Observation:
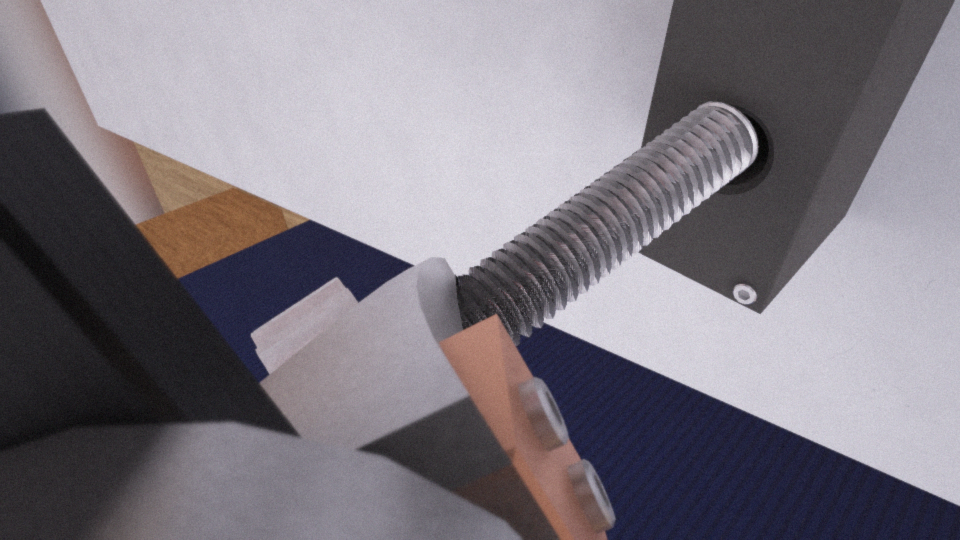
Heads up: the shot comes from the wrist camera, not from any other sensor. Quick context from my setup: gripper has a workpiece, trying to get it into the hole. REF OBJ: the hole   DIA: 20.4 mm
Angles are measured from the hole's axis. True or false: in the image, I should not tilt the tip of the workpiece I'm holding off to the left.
False
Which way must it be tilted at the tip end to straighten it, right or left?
left
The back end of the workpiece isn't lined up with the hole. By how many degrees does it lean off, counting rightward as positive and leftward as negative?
-10°
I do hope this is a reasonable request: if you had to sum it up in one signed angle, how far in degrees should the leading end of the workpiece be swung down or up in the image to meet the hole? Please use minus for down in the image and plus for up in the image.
-17°
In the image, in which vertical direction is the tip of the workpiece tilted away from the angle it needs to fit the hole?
Up
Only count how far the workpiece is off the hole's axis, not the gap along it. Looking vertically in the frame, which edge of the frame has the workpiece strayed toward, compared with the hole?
The top edge
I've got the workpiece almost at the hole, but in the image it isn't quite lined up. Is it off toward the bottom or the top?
top
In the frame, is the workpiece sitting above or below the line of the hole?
Above
